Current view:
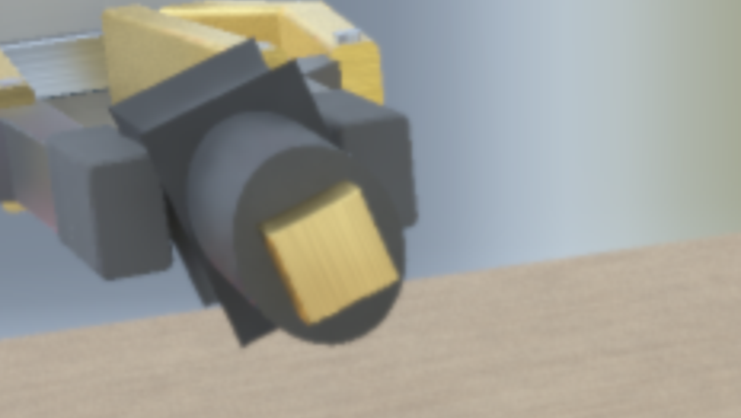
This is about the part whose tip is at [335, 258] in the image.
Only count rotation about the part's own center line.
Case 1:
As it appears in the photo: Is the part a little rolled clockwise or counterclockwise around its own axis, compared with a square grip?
Counterclockwise
